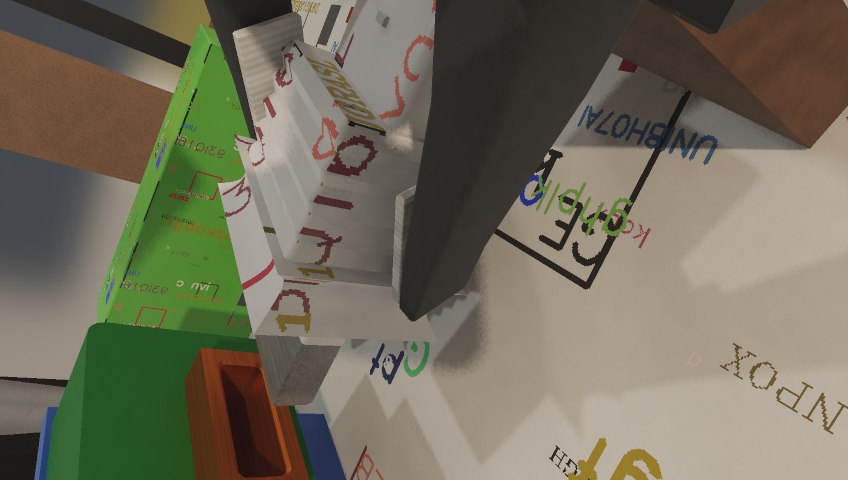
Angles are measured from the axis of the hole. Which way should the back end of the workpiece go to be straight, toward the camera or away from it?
Away from the camera, by 4°.

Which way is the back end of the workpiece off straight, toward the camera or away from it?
Toward the camera, by 4°.

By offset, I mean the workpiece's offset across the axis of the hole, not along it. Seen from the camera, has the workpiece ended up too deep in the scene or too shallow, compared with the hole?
Too deep

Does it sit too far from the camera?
Yes.

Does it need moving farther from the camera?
No.

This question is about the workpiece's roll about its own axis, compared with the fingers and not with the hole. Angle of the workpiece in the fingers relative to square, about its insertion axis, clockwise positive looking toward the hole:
+21°

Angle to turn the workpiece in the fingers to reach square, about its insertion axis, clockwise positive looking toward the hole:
-21°

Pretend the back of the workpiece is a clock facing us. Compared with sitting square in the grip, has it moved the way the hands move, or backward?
It has moved the way the hands move, 21°.

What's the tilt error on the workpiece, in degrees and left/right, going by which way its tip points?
4° right

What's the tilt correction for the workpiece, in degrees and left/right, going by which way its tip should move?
4° left
